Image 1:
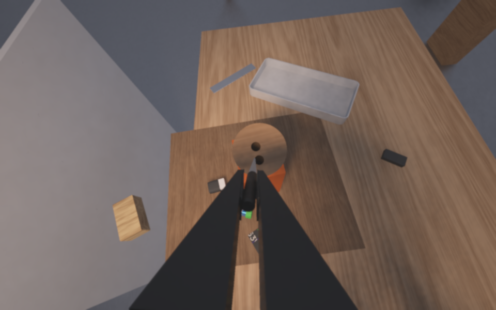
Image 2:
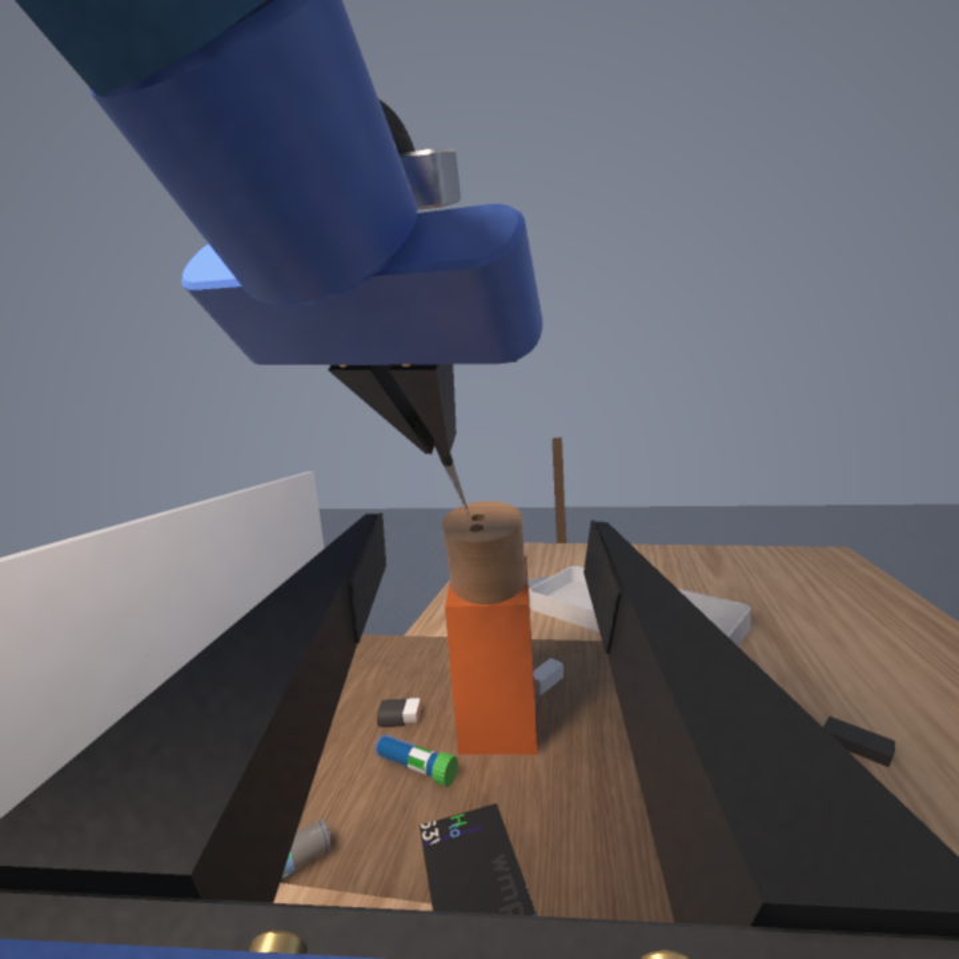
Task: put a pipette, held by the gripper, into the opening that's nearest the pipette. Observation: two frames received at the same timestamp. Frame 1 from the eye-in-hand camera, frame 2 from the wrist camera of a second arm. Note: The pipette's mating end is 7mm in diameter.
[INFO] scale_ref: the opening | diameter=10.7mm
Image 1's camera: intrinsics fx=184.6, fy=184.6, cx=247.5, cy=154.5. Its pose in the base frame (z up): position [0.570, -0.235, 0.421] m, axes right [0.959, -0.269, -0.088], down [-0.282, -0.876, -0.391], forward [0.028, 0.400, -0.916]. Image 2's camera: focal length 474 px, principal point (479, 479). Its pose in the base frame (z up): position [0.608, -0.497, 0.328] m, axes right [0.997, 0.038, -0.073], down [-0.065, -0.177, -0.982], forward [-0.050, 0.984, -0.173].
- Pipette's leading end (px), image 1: (254, 158)
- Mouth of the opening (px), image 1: (259, 160)
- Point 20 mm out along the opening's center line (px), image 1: (259, 157)
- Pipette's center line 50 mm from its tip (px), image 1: (252, 174)
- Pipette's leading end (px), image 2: (468, 513)
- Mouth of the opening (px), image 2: (476, 528)
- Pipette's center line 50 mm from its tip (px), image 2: (448, 464)
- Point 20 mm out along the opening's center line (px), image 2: (473, 504)
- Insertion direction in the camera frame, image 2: [0.09, 0.90, 0.42]
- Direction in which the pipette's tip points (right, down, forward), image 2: [0.24, 0.68, 0.69]
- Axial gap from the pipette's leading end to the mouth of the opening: 12.1 mm
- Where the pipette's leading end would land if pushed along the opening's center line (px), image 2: (470, 527)
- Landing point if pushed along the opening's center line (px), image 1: (254, 159)
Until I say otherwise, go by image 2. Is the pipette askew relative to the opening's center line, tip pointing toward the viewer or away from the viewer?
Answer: Away
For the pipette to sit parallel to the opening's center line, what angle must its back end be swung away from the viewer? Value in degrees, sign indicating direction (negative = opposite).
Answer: 19
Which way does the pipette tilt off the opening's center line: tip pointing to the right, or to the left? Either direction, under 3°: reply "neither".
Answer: Right
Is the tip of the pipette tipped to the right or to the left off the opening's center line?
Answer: Right
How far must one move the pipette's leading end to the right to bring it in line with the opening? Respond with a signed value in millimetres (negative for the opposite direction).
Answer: 4.6
